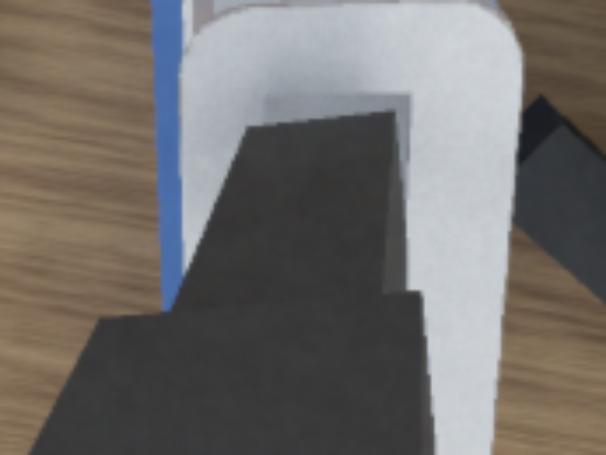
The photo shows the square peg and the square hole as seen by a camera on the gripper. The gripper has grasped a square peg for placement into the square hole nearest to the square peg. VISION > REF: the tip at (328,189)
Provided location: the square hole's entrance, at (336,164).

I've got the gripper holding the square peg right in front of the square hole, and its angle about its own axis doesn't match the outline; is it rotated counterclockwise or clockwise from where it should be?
It's rotated 7° counterclockwise from where it should be.
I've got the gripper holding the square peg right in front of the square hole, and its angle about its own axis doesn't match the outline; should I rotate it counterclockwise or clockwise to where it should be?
Rotate it 7° clockwise.
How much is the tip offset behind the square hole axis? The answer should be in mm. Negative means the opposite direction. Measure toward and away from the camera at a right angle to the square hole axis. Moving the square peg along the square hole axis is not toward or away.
1
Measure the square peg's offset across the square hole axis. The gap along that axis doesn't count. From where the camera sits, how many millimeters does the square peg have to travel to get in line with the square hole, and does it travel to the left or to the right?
2 mm, to the right
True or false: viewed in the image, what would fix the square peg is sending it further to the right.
True
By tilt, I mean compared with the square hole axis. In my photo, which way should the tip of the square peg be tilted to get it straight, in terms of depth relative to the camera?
Toward the camera
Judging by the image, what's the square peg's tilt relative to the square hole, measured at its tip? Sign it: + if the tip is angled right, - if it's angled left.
7°
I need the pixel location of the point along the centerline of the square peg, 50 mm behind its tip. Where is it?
(299,332)
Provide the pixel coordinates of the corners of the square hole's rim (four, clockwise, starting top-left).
(263,96), (412,92), (405,230), (263,233)
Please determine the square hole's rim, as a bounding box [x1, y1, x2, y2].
[263, 92, 412, 233]
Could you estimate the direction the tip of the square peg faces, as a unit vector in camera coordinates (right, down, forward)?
[0.18, -0.42, 0.89]
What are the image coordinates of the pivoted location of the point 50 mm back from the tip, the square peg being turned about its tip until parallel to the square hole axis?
(364,352)
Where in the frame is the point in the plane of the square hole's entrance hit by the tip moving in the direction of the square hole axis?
(324,171)
